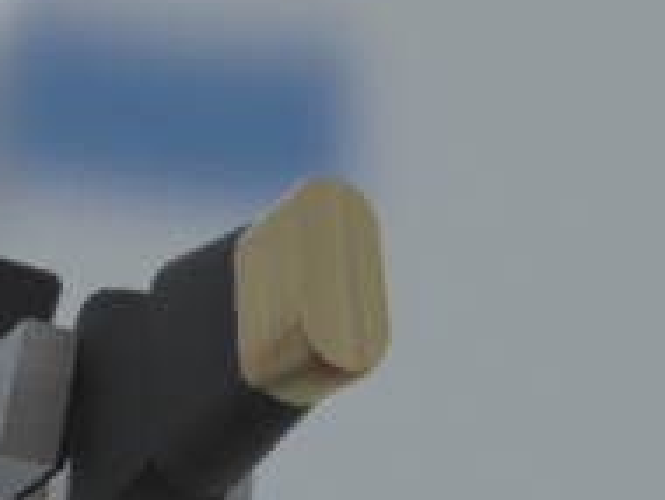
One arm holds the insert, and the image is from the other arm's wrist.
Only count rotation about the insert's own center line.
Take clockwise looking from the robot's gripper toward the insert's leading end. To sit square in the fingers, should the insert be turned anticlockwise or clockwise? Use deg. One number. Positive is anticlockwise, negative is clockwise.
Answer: +8
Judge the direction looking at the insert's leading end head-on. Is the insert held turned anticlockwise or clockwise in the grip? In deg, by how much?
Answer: anticlockwise, 8°
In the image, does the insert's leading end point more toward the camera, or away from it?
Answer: toward
